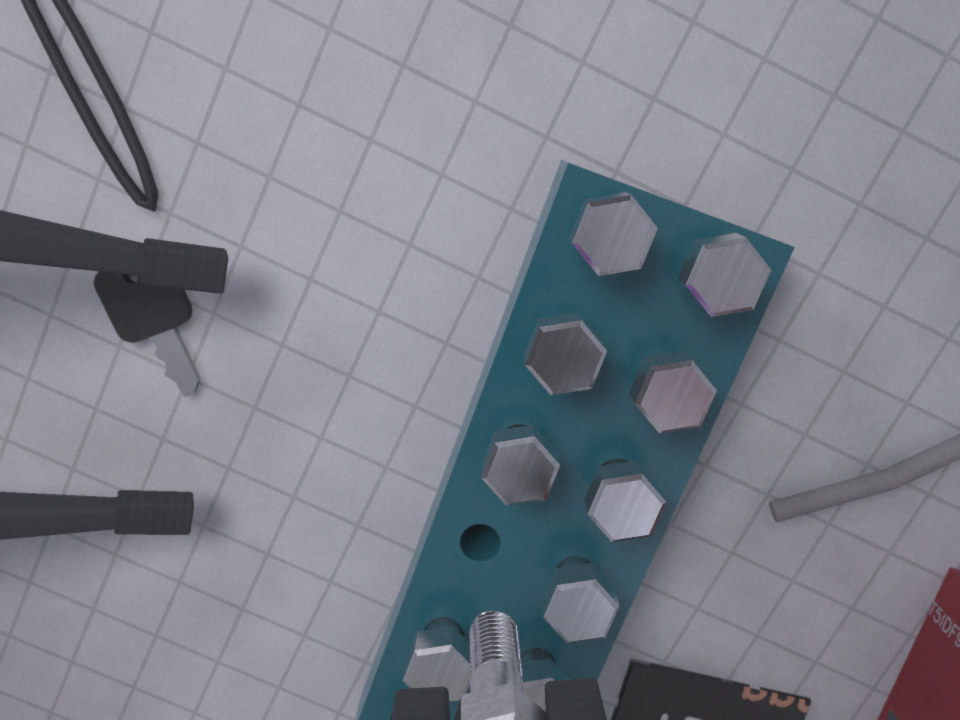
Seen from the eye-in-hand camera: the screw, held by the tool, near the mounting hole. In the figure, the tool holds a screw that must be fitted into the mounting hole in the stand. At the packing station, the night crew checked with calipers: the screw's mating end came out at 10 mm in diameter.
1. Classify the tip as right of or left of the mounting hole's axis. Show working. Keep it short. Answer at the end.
Tip at [493, 630], mounting hole at [480, 542]
Gap along the axis ≈ 40.4 mm
Pushed straight in, it lands at [494, 541]
Its miss has a component of 14.5 px right
Scale that way ≈ 3.96 px/mm
Offset = 14.5 / 3.96 = 3.7 mm
Answer: right
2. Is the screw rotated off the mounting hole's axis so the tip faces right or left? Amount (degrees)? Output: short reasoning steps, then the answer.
Tip at [493, 630]
20 mm back along its center line: [496, 688]
If it were straight, that would be at [492, 691]
The difference has a component of 3.9 px right
At about 5.42 px/mm, that's 3.9 / 5.42 = 0.7 mm
Its rear end leans asin(0.7 / 20) = 2° that way, so its tip points left
Answer: left, 2°
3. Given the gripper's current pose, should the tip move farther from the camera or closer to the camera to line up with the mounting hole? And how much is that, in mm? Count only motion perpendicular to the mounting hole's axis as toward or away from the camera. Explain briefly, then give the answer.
Tip at [493, 630], mounting hole at [480, 542]
Gap along the axis ≈ 40.4 mm
Pushed straight in, it lands at [494, 541]
Its miss has a component of 2.1 px closer to the camera
Scale that way ≈ 3.61 px/mm
Offset = 2.1 / 3.61 = 0.6 mm
Answer: farther, 0.6 mm
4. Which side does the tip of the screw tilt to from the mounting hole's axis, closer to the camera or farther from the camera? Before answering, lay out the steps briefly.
Tip at [493, 630]
20 mm back along its center line: [496, 688]
If it were straight, that would be at [492, 691]
The difference has a component of 2.8 px closer to the camera
At about 4.71 px/mm, that's 2.8 / 4.71 = 0.6 mm
Its rear end leans asin(0.6 / 20) = 2° that way, so its tip points farther from the camera
Answer: farther
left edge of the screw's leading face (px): [470, 630]
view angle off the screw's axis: 31°
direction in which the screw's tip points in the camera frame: [-0.01, -0.23, 0.97]
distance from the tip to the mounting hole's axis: 3.7 mm
